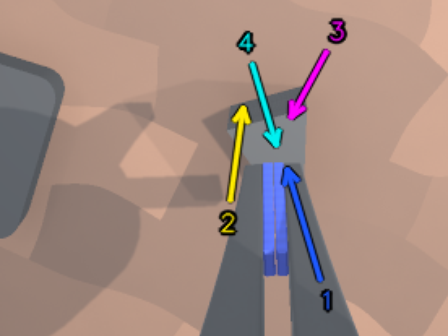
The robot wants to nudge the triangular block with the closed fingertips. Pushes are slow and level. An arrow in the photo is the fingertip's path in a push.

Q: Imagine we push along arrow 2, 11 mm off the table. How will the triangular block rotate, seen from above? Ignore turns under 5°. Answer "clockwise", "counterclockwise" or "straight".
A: clockwise
